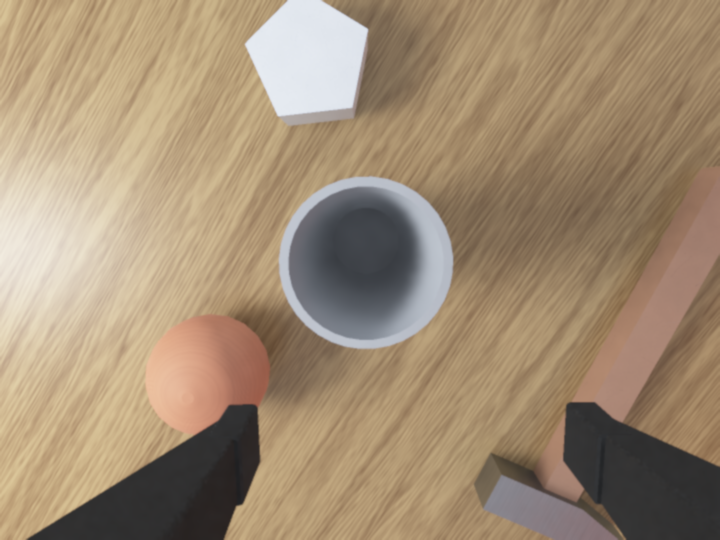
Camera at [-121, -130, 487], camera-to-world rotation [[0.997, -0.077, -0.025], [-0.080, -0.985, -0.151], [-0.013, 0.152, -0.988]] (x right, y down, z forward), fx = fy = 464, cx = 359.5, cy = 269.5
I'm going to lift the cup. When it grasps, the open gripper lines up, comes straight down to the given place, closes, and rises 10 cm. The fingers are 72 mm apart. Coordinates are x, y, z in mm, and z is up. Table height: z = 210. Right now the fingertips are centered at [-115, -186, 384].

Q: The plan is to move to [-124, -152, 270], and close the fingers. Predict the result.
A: It's held firmly, and lifts cleanly.

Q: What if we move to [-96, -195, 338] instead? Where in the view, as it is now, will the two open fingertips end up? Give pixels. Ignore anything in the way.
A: [348, 387] and [561, 386]

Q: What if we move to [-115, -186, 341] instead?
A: [289, 368] and [508, 366]

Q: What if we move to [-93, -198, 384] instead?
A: [355, 474] and [656, 472]

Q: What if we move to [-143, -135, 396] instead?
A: [77, 235] and [439, 230]
